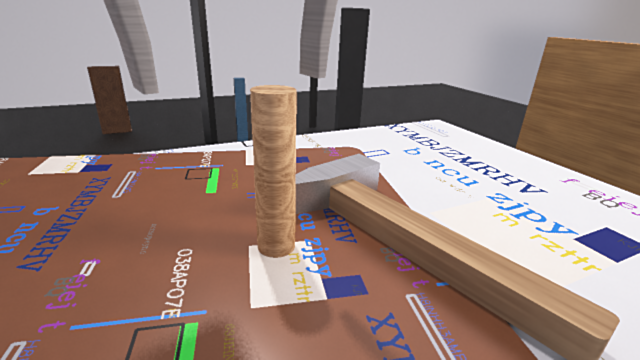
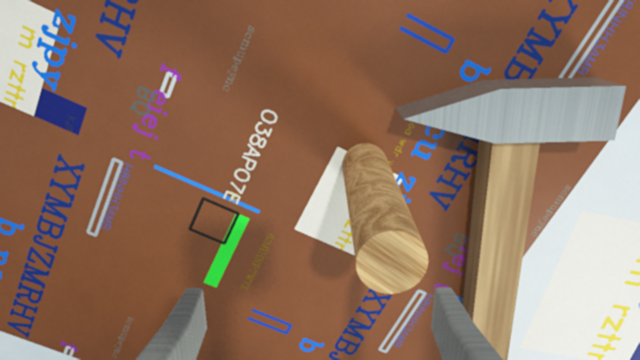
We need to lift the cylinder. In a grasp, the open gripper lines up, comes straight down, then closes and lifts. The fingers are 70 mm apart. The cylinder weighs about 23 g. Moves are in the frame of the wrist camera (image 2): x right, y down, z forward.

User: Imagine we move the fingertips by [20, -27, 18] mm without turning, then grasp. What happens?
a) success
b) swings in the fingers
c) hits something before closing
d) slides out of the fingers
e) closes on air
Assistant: a
